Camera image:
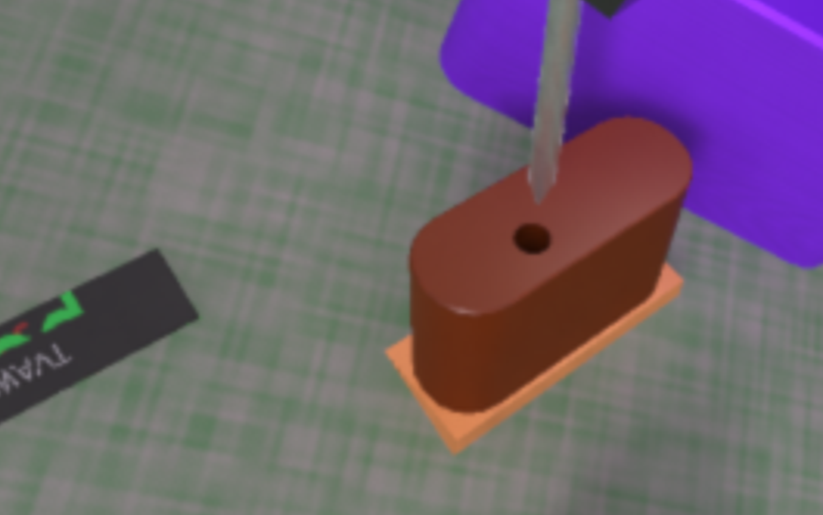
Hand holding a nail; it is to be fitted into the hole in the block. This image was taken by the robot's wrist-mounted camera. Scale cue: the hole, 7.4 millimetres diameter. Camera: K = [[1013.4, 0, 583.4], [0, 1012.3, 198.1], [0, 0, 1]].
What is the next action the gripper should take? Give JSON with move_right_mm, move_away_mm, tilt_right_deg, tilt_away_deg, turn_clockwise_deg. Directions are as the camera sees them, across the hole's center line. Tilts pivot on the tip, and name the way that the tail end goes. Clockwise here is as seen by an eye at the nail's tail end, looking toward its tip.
{"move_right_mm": -0.2, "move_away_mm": -7.0, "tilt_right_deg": 0, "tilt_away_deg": 0, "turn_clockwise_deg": 0}
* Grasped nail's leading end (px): (538, 203)
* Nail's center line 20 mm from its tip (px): (547, 134)
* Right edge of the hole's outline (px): (551, 241)
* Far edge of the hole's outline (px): (534, 223)
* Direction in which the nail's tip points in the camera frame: [-0.12, 0.61, 0.78]
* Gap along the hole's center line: 2 mm
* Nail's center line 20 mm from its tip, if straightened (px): (547, 134)
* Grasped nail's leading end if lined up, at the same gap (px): (533, 231)
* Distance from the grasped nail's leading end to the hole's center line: 7 mm
